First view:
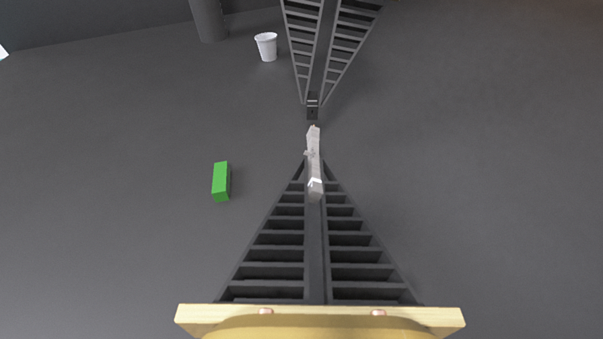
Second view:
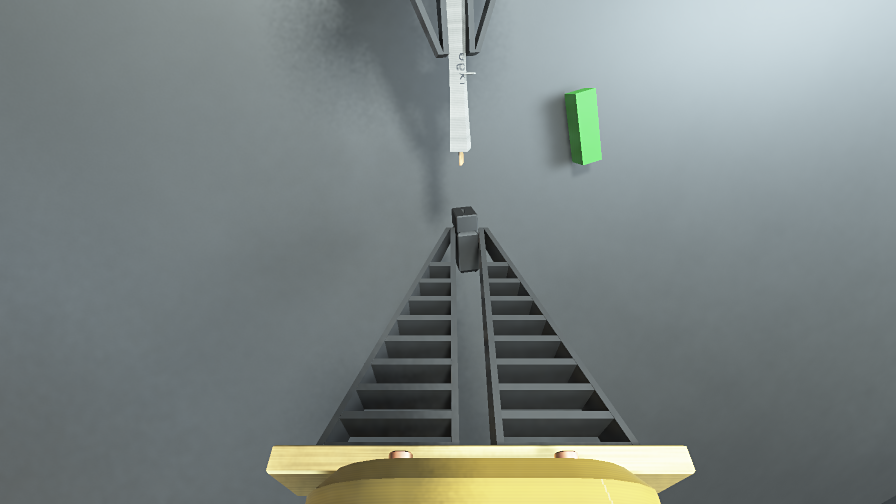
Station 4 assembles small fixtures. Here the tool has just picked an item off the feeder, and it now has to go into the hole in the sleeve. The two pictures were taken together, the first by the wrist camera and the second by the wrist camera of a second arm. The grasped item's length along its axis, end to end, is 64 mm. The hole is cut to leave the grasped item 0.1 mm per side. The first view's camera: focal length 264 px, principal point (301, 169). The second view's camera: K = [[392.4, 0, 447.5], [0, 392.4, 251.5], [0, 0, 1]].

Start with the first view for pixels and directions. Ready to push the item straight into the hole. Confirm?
Not yet. Turn the item 20° counterclockwise, as seen from its back end. Then push it straight in.
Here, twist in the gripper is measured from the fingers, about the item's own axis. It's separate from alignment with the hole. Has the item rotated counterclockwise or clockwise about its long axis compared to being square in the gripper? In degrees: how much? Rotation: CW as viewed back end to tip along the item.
Unclear from this view: somewhere between 56° clockwise and 16° clockwise. A closer look or another angle would help.
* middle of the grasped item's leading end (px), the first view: (312, 127)
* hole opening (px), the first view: (312, 113)
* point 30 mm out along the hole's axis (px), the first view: (313, 138)
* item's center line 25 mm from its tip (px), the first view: (313, 149)
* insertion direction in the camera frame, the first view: [0.01, -0.69, 0.72]
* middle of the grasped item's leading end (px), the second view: (461, 164)
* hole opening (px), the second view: (464, 211)
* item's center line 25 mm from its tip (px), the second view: (458, 90)
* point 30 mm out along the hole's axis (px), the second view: (459, 129)
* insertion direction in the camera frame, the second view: [0.07, 0.92, 0.38]
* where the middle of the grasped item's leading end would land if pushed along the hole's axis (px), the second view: (463, 211)
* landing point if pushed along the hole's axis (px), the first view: (312, 113)
